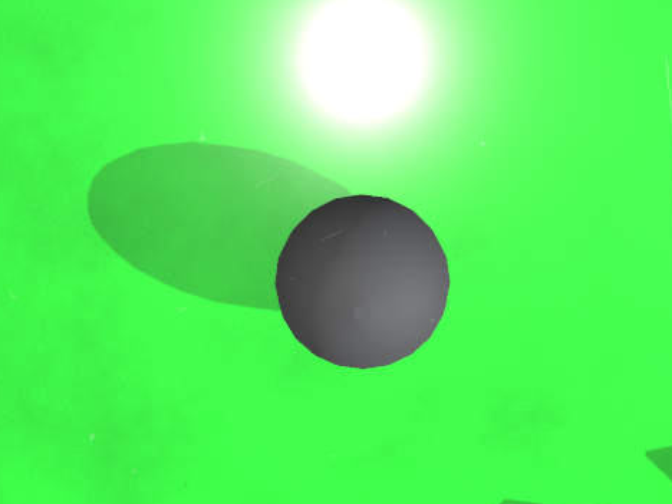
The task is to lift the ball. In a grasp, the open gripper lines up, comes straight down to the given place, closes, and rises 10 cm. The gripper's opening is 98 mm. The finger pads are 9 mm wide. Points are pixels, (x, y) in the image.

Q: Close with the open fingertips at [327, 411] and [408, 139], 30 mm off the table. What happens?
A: It's held firmly, and lifts cleanly.
